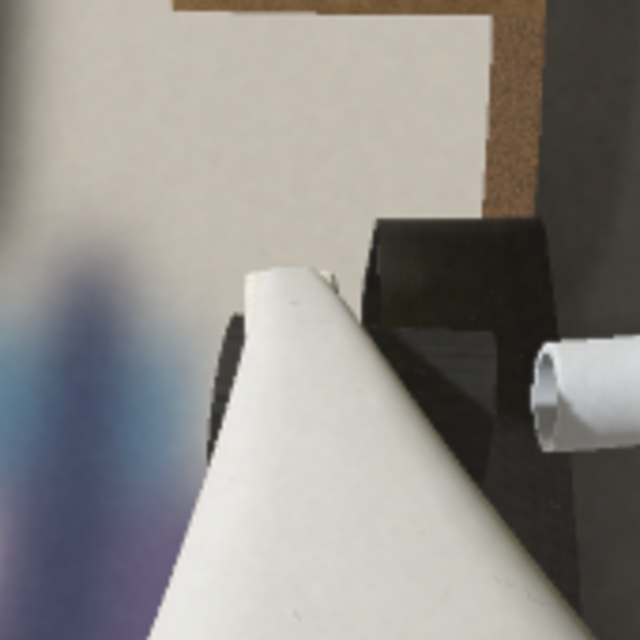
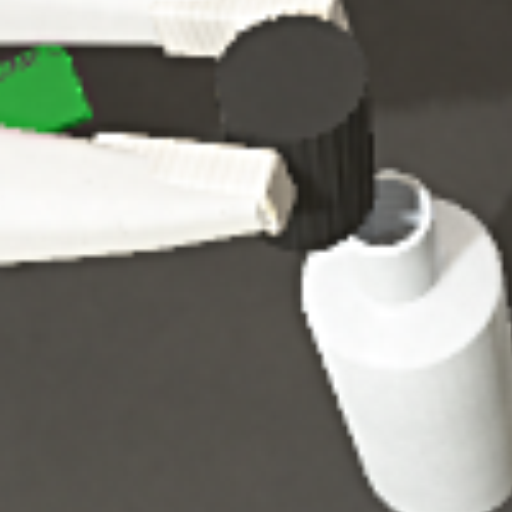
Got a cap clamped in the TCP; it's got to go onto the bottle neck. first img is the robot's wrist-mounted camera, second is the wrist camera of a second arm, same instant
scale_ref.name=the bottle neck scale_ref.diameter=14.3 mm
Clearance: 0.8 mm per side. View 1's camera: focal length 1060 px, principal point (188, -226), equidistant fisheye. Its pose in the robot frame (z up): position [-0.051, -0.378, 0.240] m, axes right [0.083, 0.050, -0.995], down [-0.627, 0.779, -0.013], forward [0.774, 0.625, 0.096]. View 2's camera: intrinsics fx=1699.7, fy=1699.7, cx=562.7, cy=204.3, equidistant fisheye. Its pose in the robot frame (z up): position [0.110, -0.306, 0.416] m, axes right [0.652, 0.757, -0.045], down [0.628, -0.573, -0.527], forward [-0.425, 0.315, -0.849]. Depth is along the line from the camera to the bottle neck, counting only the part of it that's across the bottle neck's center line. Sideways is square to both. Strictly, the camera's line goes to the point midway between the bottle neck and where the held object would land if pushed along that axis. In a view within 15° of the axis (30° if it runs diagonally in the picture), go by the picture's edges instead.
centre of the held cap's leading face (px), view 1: (483, 414)
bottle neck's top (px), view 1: (546, 397)
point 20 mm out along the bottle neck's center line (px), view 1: (385, 403)
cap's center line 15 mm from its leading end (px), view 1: (352, 407)
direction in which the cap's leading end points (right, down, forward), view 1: [0.98, 0.03, -0.21]
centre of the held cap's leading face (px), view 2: (306, 192)
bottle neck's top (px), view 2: (384, 212)
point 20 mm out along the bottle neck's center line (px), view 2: (364, 135)
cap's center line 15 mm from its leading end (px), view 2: (299, 136)
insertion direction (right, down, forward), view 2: [0.05, 0.53, 0.85]
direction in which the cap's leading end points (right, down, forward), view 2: [-0.06, 0.49, 0.87]
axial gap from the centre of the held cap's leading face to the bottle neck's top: 10 mm
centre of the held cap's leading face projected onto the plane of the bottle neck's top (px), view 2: (318, 227)
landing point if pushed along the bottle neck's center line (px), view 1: (566, 409)
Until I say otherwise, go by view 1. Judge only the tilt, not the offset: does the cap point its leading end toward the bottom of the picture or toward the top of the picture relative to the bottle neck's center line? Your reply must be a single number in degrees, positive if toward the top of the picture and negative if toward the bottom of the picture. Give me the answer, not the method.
-4.6
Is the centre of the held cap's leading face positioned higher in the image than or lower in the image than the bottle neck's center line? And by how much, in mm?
lower, 2 mm
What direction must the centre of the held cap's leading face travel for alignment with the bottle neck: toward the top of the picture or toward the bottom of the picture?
up
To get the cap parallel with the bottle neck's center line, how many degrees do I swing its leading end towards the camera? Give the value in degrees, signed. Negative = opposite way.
-4.6
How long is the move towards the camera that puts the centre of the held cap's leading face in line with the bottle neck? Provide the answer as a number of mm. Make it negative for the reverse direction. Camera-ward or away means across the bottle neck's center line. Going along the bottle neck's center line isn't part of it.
-10
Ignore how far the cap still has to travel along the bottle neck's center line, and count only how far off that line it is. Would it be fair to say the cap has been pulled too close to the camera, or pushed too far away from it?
pulled
